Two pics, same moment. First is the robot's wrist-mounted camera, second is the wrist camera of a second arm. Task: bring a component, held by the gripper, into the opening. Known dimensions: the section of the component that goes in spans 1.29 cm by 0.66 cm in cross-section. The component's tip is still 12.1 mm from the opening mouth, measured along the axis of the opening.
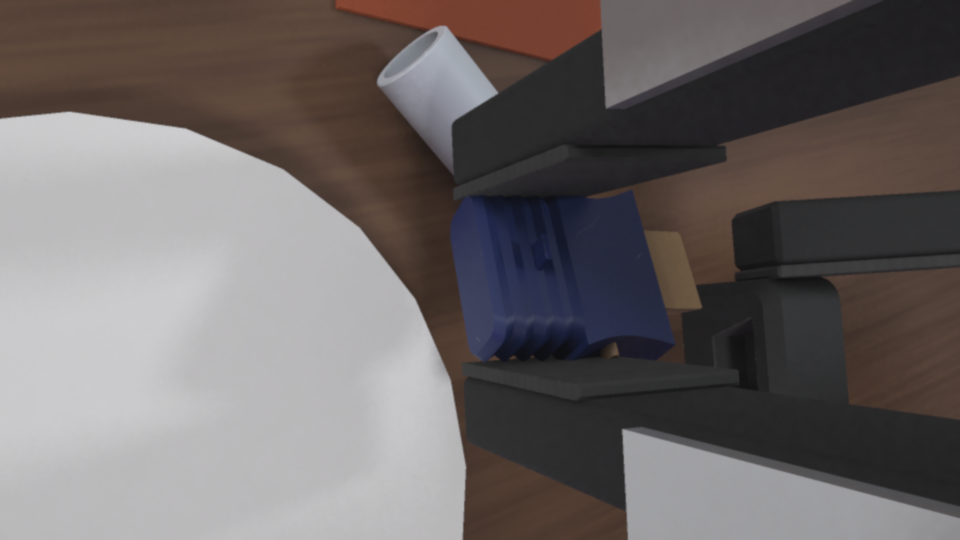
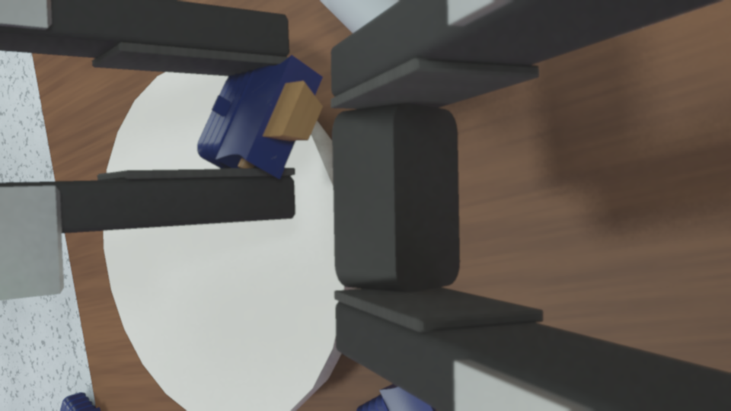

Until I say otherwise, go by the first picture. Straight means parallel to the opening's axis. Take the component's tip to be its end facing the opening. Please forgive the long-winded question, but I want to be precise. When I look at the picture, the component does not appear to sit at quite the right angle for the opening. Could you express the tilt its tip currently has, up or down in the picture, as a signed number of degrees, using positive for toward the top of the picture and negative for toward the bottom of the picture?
-5°

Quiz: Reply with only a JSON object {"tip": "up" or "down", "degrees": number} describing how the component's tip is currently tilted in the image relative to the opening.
{"tip": "down", "degrees": 5}

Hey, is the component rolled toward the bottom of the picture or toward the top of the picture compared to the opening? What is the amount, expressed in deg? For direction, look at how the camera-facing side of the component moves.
Up, 25 degrees

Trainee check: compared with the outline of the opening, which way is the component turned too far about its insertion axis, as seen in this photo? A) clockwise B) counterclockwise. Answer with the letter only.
B

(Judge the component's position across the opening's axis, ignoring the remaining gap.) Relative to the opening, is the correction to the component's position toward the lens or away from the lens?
Away from the lens

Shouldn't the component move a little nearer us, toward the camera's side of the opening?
No

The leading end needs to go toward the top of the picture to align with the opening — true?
No

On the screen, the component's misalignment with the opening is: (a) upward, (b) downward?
(a) upward

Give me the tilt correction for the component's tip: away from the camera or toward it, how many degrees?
Away from the camera, 11°

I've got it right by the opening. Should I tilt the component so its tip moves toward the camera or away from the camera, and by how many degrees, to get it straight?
Tip away from the camera, 11°
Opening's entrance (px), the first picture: [734, 366]
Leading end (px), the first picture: [680, 280]
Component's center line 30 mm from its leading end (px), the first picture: [497, 274]
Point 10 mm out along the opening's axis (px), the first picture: [690, 372]
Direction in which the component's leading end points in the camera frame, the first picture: [0.93, 0.03, 0.38]
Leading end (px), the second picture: [304, 115]
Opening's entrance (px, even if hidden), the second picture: [354, 180]
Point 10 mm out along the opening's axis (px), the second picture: [318, 182]
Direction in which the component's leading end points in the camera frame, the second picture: [0.63, 0.06, -0.78]
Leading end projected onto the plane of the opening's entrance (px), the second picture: [348, 109]
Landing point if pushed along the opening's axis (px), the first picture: [734, 277]
